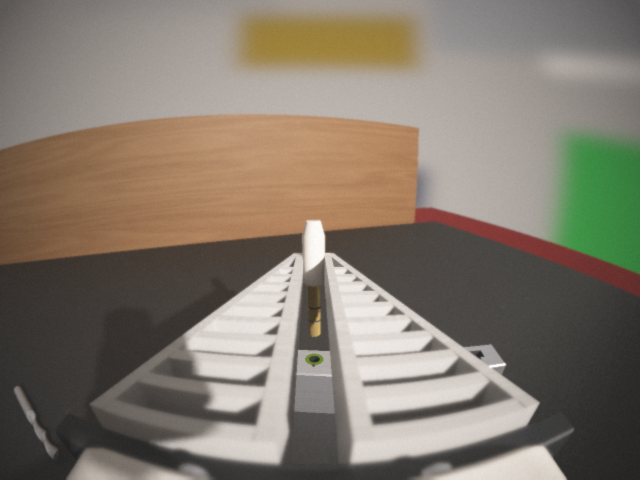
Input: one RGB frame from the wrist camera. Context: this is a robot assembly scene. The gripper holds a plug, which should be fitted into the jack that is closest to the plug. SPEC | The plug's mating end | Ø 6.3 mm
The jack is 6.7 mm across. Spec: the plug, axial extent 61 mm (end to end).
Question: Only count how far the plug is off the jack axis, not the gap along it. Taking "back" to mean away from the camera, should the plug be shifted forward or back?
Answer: back
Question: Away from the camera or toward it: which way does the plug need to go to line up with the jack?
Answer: away
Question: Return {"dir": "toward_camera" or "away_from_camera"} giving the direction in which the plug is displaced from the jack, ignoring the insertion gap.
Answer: {"dir": "toward_camera"}
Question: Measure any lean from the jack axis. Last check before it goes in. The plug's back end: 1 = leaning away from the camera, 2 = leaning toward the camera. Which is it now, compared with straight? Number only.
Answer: 1
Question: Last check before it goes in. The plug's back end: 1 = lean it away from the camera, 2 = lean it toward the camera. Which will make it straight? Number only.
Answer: 2
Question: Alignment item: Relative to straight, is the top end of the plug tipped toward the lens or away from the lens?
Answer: The top end is tipped 5.5° away from the lens.
